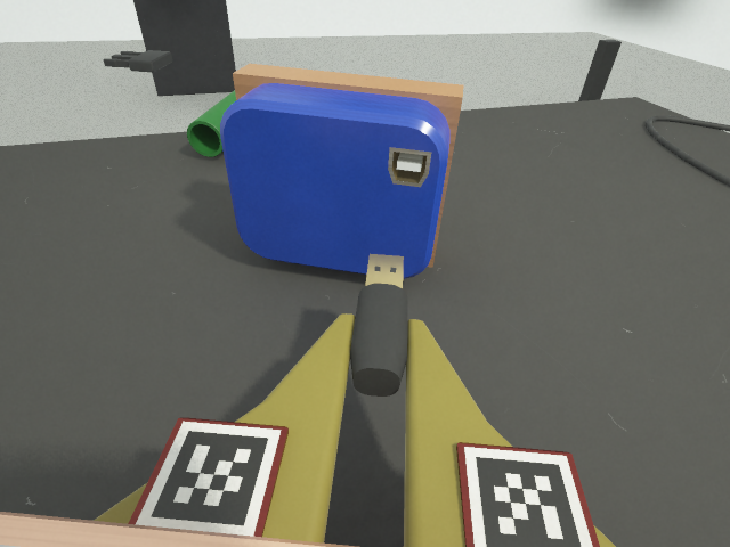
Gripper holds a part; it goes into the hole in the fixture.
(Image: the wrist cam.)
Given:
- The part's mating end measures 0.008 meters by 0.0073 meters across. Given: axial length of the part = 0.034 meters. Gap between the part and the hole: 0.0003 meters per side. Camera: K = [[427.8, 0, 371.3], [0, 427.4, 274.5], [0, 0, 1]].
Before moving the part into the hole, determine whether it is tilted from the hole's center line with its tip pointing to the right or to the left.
left
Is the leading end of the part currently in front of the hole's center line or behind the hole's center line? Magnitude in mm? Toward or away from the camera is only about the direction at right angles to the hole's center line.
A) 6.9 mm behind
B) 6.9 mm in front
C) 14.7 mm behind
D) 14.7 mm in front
C
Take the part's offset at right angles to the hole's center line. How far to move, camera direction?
14.7 mm toward the camera.
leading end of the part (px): (385, 266)
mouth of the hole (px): (408, 168)
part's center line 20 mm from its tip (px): (380, 326)
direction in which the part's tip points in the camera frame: [0.07, -0.63, 0.77]
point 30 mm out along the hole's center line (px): (391, 229)
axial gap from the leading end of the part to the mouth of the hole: 24.0 mm
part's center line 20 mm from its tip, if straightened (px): (370, 325)
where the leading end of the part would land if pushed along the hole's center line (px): (399, 215)
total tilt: 6 degrees
